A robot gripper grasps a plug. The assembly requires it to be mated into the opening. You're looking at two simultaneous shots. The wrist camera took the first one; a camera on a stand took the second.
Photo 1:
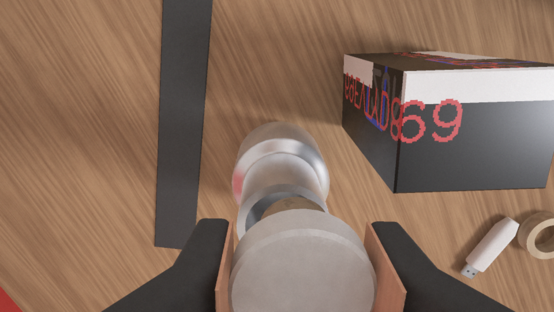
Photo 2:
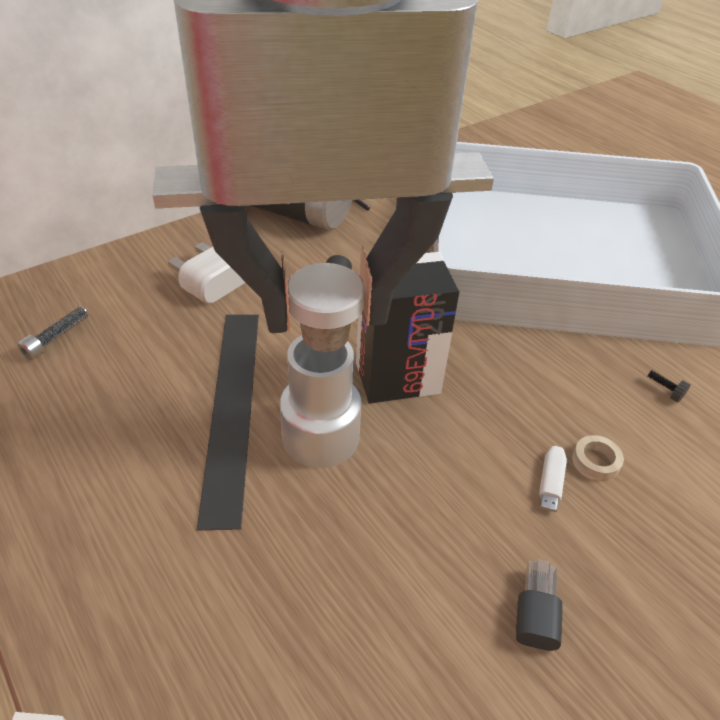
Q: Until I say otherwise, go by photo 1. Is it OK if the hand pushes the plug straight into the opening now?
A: Not yet. Shift the plug 3 mm left and 3 mm away from the camera. Then slide it straight in.
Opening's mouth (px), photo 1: (283, 227)
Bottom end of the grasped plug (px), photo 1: (294, 229)
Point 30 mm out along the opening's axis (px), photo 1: (288, 292)
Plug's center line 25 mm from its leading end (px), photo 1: (301, 286)
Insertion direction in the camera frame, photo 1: [-0.02, -0.33, 0.95]
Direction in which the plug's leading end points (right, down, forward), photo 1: [-0.02, -0.33, 0.95]
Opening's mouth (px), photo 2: (320, 353)
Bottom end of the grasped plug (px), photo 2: (325, 335)
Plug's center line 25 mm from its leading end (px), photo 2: (325, 292)
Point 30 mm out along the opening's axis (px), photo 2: (320, 302)
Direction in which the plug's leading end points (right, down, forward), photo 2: [-0.04, 0.71, 0.70]
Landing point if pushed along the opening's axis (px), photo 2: (325, 347)
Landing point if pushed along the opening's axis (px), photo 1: (292, 216)
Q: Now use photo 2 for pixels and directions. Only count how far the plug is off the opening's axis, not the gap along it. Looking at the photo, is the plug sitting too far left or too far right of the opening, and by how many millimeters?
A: Too far right, 2 mm
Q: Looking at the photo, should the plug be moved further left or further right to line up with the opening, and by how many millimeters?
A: Further left, 2 mm
